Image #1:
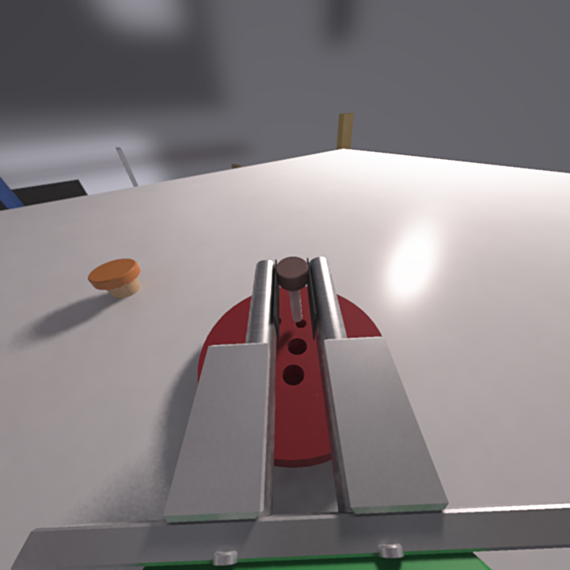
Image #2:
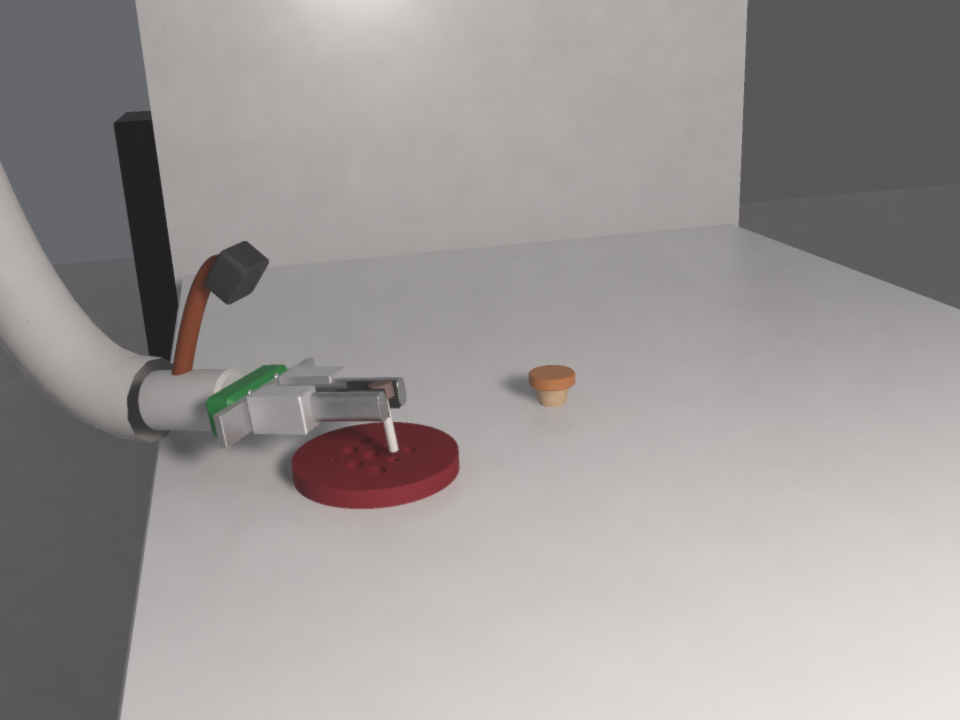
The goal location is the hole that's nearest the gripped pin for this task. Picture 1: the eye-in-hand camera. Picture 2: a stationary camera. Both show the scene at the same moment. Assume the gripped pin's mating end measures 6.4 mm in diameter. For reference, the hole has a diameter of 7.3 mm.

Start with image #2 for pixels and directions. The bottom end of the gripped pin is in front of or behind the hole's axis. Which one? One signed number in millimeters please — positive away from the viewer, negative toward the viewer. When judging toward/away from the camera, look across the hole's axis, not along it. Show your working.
Image #2: tip at [394, 451], hole at [393, 459]
Image #1: tip at [297, 318], hole at [300, 323]
Let g be the gap along the axis, d the offset away from image #2's camera, and s the offset to the right in image #2
s ≈ 1.0 mm
In image #2 it looks 5.6 mm out along the axis: 0.91 g + 0.4 d = 5.6
In image #1 it looks -2.0 mm across the axis (right is positive): -0.87 d - 0.49 s = -2.0
Solving: g = 5.4 mm, d = 1.7 mm
Final answer: +1.7

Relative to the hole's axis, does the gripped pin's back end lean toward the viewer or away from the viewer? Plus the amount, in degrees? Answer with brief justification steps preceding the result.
If it were straight, the gripped pin would be seen about 67° from end-on
It's seen about 73° from end-on
Its back end leans 73 - 67 = 6° away from the viewer, so its tip points toward the viewer
Final answer: Away, 6°
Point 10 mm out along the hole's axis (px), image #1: [300, 313]
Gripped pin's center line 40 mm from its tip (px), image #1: [293, 278]
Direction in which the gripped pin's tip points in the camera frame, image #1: [0.08, 0.67, 0.74]
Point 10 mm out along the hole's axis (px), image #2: [392, 446]
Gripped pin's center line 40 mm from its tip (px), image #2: [382, 395]
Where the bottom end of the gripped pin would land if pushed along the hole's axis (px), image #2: [394, 458]
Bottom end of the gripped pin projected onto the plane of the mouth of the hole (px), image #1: [297, 323]
